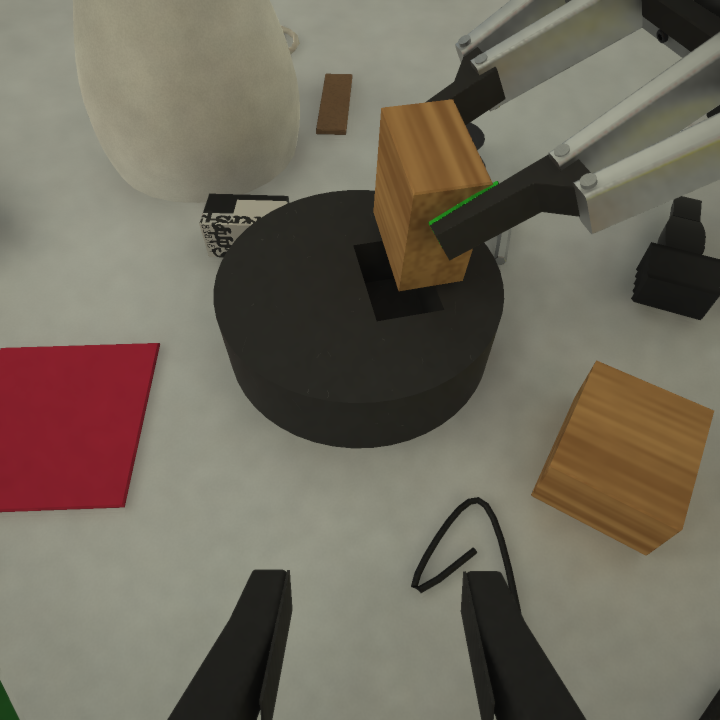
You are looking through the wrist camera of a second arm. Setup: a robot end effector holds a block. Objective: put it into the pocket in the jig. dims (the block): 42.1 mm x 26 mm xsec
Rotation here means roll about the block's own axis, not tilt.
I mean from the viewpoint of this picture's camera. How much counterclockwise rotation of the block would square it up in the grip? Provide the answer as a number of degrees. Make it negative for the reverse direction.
+4.1
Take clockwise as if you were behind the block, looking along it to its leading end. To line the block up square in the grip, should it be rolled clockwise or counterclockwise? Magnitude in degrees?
Counterclockwise, 4.1°
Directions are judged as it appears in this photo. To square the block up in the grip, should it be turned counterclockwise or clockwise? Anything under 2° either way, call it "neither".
Counterclockwise
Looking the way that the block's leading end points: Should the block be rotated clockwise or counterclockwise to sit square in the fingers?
Counterclockwise
